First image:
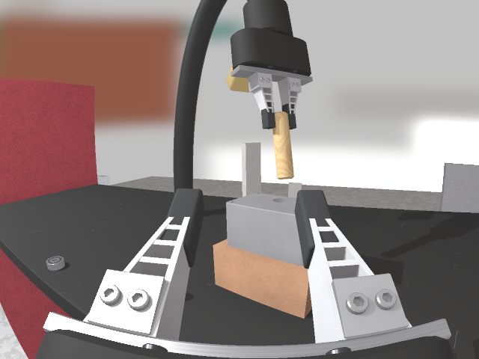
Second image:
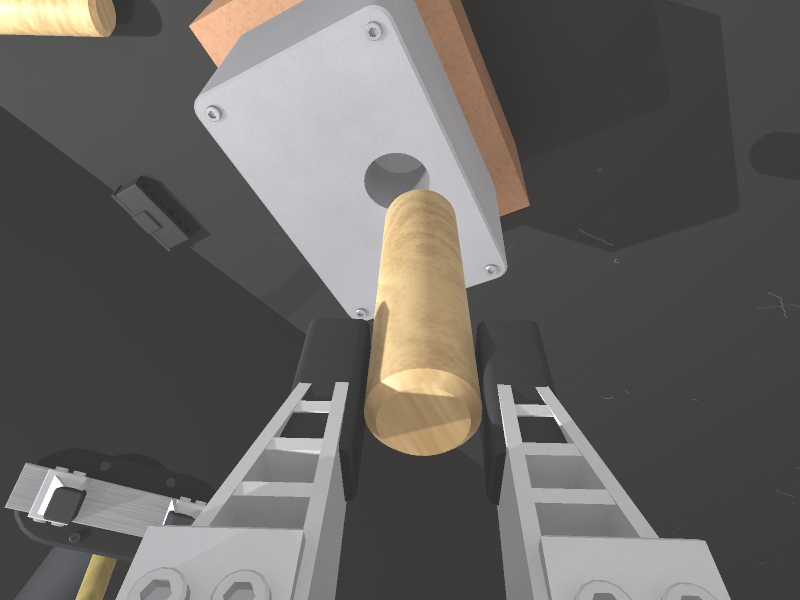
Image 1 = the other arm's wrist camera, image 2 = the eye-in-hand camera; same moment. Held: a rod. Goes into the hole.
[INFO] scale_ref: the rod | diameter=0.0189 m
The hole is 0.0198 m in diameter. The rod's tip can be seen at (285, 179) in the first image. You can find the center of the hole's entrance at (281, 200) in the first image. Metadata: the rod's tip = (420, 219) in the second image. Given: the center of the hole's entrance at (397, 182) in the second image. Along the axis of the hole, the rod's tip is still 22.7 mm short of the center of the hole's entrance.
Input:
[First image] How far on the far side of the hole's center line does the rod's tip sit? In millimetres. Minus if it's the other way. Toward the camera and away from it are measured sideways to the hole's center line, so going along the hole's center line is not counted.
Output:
6
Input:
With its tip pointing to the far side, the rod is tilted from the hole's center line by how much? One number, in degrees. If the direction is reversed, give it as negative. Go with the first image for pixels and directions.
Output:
-9
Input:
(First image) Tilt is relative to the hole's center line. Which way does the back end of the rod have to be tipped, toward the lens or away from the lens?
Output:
Toward the lens
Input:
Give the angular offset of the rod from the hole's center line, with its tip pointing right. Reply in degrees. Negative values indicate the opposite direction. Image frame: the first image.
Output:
5
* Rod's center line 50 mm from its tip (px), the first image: (281, 134)
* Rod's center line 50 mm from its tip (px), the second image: (422, 330)
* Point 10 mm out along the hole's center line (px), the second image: (395, 201)
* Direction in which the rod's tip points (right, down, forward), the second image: [0.02, -0.54, 0.84]
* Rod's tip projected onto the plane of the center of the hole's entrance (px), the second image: (421, 175)
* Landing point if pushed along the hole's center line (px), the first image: (285, 199)
